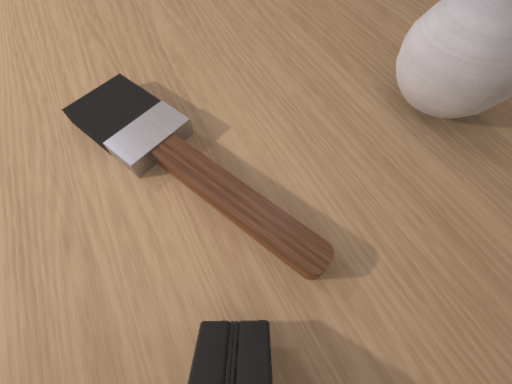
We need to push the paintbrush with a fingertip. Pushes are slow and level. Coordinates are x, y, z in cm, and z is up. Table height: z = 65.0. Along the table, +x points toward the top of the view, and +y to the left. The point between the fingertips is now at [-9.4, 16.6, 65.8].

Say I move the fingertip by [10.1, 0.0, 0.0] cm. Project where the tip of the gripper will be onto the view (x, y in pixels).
[241, 145]

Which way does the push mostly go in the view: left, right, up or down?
up

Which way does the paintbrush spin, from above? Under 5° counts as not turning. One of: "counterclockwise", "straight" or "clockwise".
counterclockwise

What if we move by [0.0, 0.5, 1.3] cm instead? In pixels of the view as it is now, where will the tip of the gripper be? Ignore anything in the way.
[219, 328]
